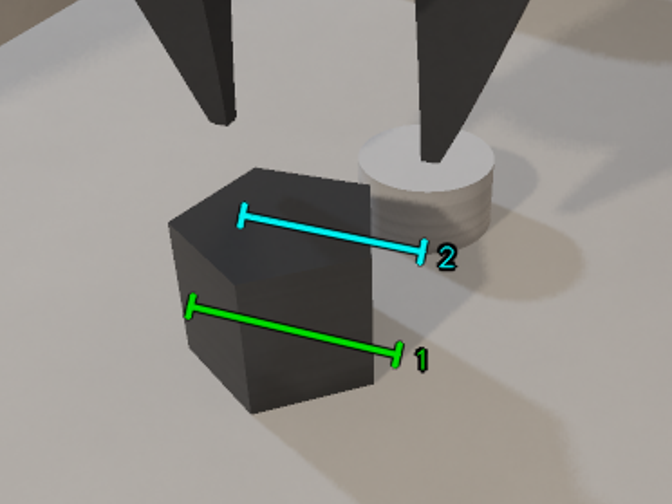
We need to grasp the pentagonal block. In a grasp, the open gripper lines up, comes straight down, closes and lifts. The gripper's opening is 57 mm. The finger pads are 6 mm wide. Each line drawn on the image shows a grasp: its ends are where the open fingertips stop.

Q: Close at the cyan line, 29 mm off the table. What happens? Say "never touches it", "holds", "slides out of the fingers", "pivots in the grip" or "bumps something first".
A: holds
